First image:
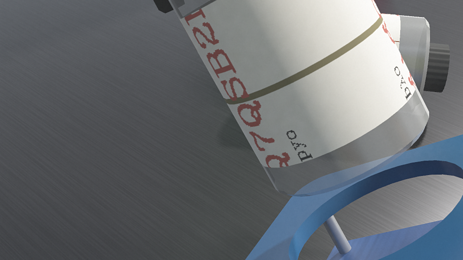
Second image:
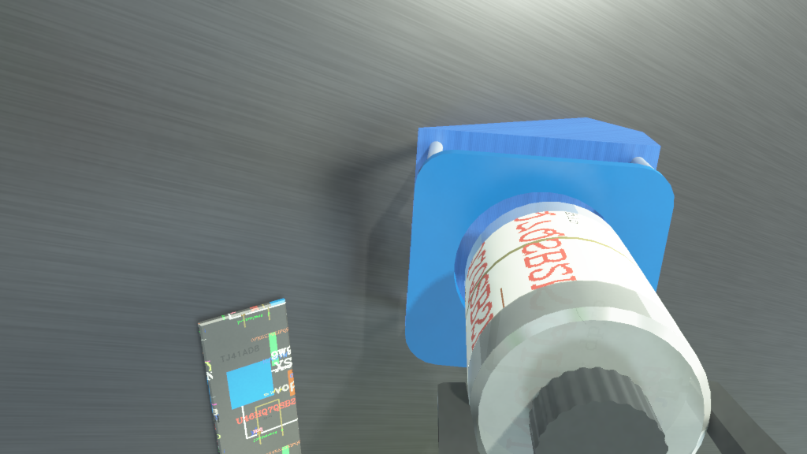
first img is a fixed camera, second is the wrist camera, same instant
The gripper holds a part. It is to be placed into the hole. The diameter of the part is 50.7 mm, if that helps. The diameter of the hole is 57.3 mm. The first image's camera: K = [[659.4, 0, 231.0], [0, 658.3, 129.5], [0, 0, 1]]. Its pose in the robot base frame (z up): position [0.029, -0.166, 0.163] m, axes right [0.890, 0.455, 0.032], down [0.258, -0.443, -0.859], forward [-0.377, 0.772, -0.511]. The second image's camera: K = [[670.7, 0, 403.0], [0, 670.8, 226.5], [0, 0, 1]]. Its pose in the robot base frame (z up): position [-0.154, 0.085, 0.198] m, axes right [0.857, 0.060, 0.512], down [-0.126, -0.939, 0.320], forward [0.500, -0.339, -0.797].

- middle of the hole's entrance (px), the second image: (537, 272)
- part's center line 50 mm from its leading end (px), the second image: (570, 358)
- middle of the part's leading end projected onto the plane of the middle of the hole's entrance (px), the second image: (539, 255)
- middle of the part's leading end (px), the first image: (351, 152)
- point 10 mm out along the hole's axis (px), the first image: (358, 184)
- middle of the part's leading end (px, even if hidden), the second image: (545, 276)
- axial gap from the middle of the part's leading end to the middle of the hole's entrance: 17.8 mm
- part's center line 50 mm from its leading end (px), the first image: (273, 5)
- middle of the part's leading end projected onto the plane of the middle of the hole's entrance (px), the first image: (378, 201)
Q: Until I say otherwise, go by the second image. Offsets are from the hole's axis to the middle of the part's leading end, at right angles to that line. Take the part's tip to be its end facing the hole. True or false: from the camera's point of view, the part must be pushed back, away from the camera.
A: True
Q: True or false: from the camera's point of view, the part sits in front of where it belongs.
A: True
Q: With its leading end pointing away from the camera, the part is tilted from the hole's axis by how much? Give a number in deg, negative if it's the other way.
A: 0
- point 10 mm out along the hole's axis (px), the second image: (540, 284)
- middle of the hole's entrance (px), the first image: (373, 212)
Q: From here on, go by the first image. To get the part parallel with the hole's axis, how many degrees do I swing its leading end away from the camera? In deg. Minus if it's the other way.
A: 0
